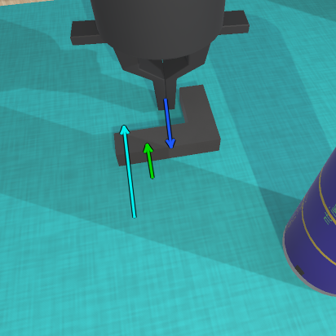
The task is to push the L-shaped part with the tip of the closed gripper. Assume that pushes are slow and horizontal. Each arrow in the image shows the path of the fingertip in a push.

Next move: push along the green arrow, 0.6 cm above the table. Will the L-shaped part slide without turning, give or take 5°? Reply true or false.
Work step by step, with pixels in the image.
The push goes from [152, 177] to [147, 144].
In the image, it goes mostly up.
The center of mass is at [177, 130].
The push's line passes left of the center of mass.
Pushing up, left of the center of mass, turns it clockwise.
Answer: false
